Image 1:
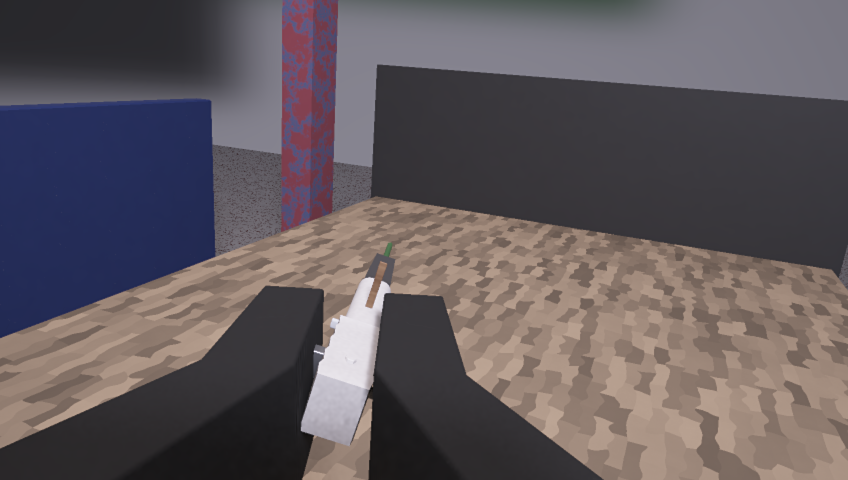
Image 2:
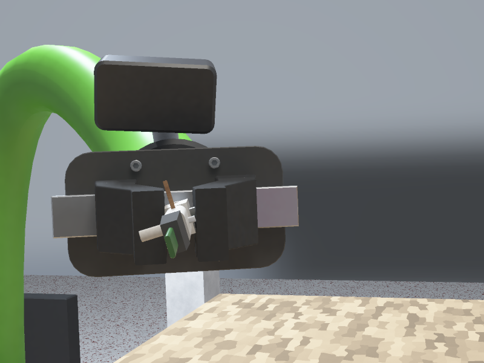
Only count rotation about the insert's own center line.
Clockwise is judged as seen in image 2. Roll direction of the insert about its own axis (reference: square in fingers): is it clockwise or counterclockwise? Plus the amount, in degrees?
15° counterclockwise
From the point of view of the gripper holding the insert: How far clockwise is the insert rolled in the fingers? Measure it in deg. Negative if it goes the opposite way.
+15
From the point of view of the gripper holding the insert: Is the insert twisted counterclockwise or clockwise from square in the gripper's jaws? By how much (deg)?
15° clockwise
